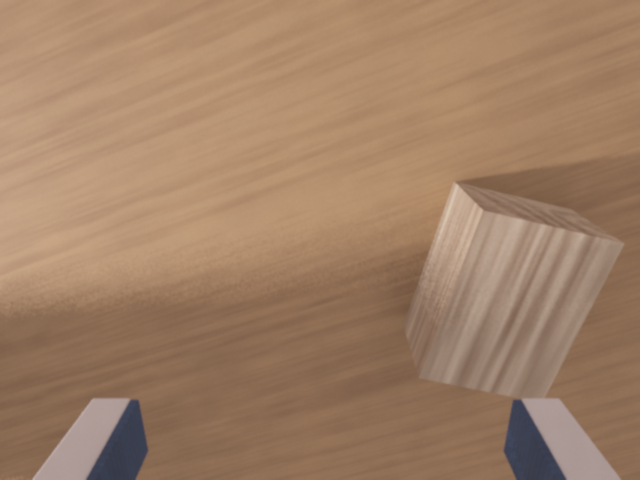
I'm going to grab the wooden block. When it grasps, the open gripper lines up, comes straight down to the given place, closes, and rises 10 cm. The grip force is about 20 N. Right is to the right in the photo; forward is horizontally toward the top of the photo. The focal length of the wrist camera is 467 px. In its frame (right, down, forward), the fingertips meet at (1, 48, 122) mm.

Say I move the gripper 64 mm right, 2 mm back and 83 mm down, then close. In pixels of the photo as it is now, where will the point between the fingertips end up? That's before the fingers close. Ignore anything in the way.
(473, 285)

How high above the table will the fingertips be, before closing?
11 mm

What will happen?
It's held firmly, and lifts cleanly.

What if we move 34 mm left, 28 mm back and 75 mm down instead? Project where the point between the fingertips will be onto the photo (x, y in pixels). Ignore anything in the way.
(246, 347)

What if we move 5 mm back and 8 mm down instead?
(325, 417)

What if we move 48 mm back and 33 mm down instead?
(324, 461)

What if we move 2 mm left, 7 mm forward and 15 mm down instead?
(319, 365)

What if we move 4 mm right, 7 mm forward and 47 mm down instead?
(336, 309)

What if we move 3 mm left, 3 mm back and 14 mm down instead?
(313, 398)

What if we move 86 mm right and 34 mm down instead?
(586, 349)
